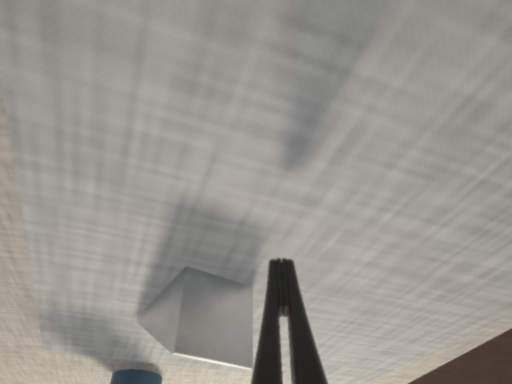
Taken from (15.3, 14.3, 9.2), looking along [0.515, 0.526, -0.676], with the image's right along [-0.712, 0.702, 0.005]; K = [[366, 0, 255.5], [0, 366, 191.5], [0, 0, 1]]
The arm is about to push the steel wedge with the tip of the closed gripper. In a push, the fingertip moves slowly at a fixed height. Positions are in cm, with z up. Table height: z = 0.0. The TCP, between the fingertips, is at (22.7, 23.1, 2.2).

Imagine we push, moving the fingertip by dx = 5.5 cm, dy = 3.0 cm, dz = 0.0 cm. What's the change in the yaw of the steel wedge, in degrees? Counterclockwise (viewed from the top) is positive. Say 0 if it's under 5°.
-15

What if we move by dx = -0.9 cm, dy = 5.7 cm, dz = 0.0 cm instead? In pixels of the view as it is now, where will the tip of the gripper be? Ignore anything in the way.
(385, 306)

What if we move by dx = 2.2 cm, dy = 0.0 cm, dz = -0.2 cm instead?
(239, 281)
